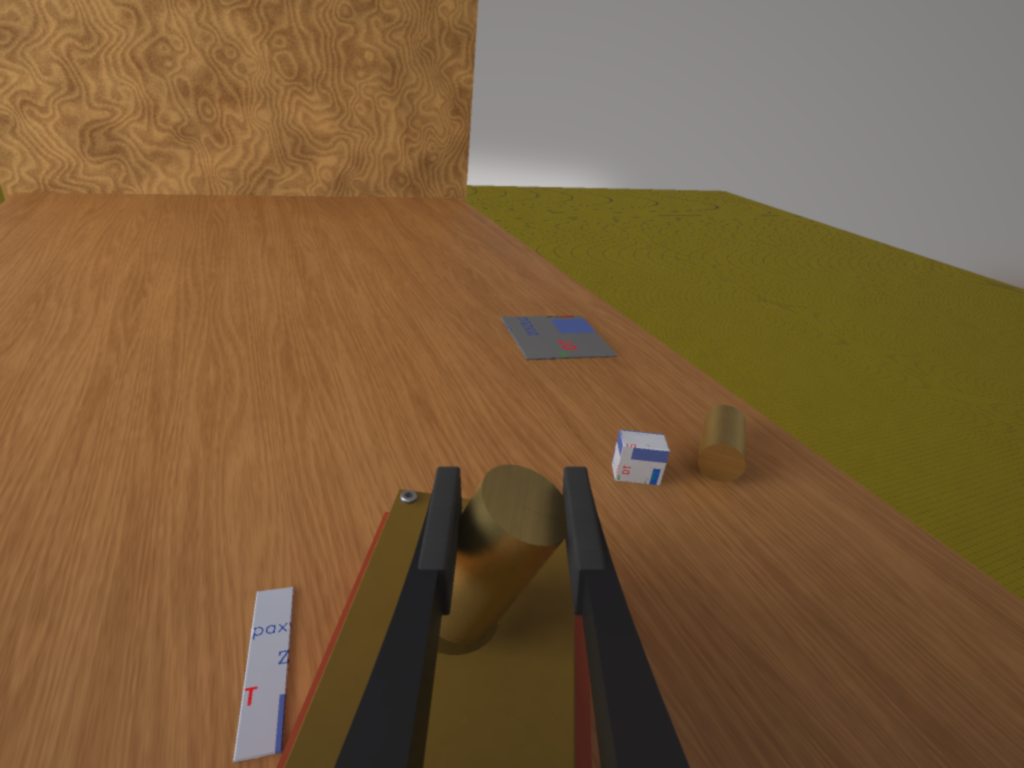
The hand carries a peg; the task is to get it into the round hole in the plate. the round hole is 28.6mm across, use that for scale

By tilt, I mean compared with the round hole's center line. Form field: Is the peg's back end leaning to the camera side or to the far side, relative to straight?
The back end leans 5.7° to the camera side.

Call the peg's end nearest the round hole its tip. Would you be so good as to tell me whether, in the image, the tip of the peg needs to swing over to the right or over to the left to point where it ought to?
It needs to swing 19.2° over to the right.

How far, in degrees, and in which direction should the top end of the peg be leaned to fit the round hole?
19.2° to the left
